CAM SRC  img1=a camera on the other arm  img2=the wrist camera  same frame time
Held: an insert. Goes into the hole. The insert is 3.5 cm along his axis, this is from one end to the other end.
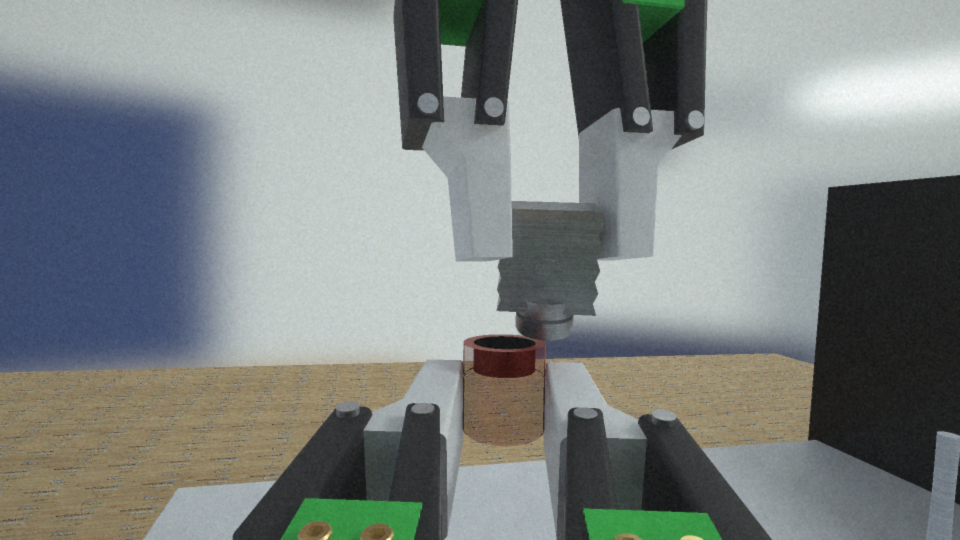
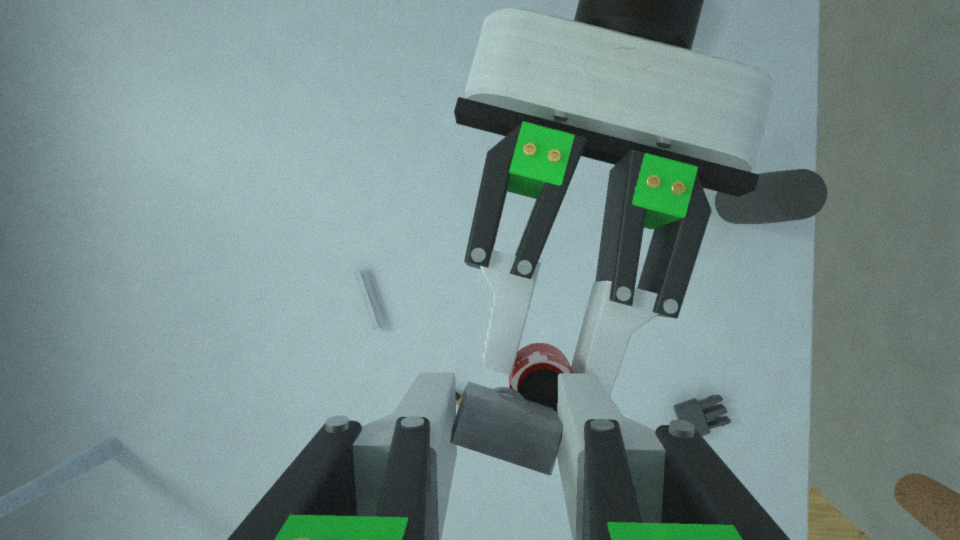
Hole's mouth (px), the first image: (504, 342)
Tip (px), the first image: (543, 329)
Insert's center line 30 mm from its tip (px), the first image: (549, 223)
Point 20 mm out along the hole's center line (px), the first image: (505, 267)
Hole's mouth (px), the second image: (544, 395)
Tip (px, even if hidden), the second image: (503, 413)
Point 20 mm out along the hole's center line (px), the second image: (549, 419)
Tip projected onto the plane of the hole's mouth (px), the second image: (503, 410)
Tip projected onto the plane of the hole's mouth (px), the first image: (543, 337)

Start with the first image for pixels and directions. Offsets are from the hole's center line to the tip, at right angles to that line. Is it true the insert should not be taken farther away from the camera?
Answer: Yes

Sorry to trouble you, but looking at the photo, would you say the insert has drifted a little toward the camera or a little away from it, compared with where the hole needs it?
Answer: away

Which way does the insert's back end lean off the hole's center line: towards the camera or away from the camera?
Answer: Towards

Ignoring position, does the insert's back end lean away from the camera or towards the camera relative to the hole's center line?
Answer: Towards

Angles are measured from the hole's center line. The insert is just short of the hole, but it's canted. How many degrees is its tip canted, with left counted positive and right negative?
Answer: +2°
